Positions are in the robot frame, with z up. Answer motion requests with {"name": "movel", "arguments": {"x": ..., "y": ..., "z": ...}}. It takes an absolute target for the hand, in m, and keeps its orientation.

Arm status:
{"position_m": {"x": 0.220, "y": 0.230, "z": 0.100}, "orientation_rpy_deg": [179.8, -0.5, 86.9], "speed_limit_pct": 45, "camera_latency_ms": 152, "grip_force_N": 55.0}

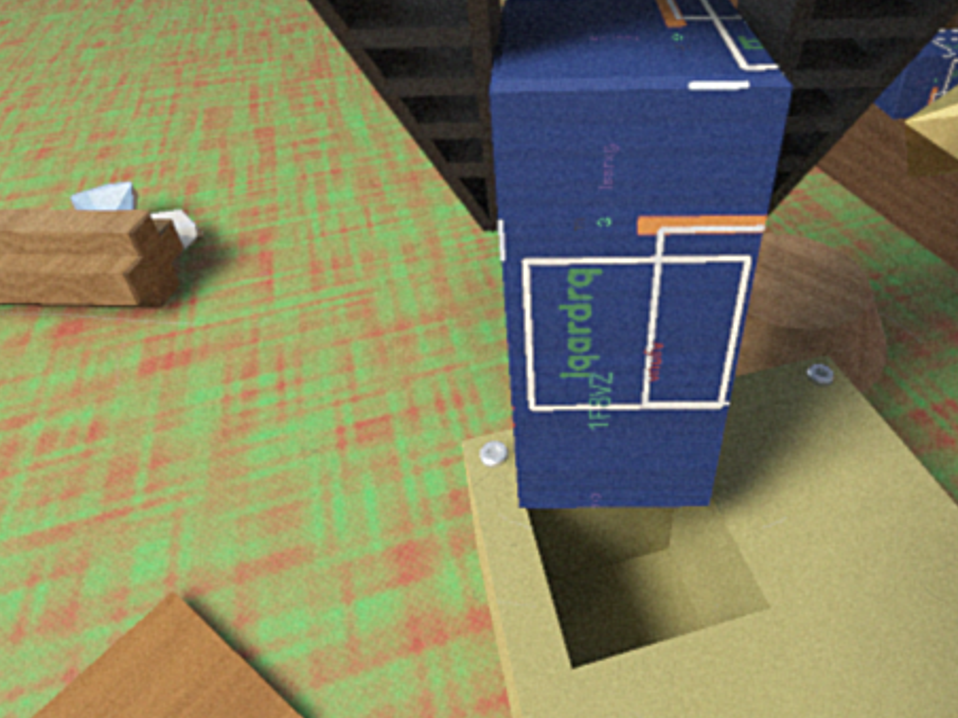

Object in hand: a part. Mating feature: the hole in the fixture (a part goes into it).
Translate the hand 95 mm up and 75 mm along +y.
{"name": "movel", "arguments": {"x": 0.220, "y": 0.305, "z": 0.195}}
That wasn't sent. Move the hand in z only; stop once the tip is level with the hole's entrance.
{"name": "movel", "arguments": {"x": 0.220, "y": 0.230, "z": 0.090}}
